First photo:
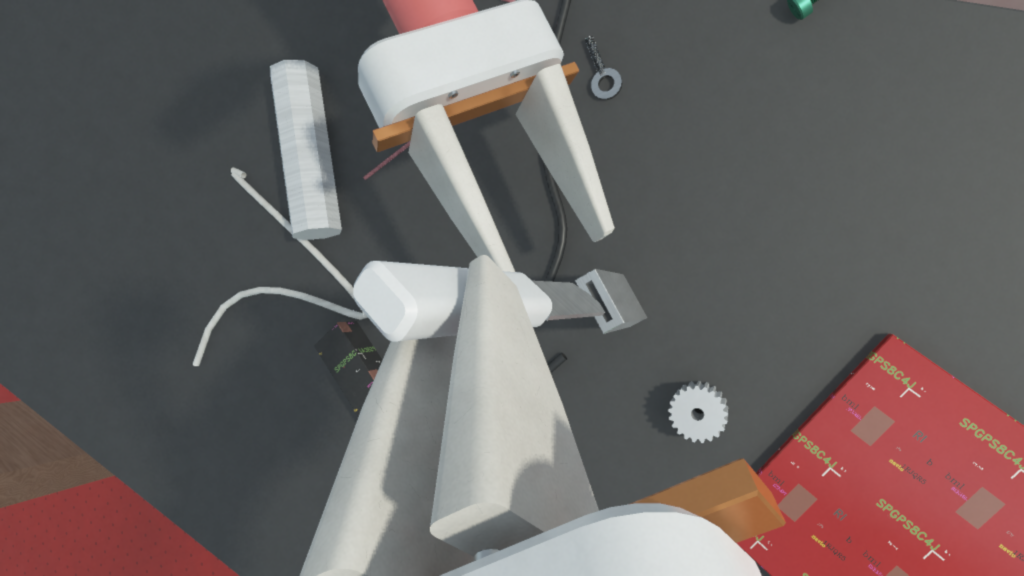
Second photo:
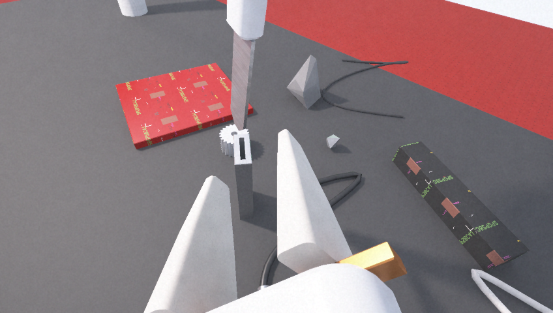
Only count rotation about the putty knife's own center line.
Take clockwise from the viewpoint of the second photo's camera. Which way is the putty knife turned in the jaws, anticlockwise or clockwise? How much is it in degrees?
21° anticlockwise
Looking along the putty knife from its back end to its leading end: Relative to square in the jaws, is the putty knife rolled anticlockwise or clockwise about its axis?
anticlockwise
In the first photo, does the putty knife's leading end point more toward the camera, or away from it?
away
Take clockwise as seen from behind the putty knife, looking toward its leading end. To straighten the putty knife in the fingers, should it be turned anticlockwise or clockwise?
clockwise
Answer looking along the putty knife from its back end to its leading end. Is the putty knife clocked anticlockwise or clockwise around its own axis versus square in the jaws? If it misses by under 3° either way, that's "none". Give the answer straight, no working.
anticlockwise
